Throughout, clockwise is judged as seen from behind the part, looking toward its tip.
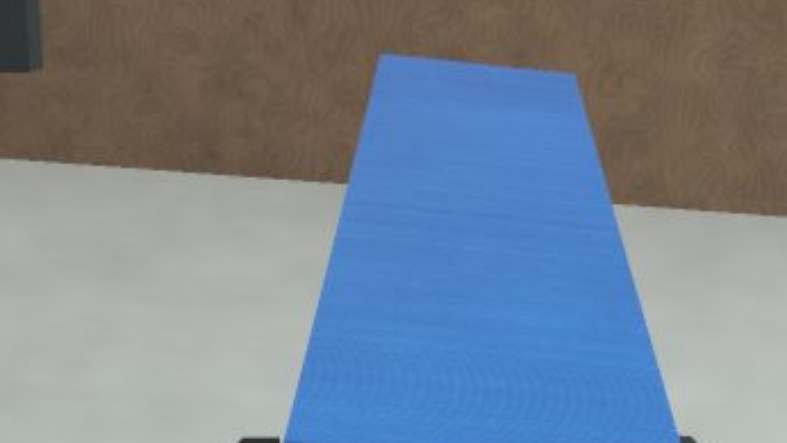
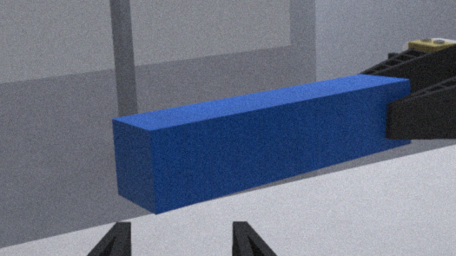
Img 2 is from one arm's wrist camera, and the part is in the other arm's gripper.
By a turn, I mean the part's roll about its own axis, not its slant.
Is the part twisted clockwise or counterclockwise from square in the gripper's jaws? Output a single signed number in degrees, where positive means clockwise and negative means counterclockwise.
6

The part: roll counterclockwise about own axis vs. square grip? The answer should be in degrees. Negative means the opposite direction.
-6

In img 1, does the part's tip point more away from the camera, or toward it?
away
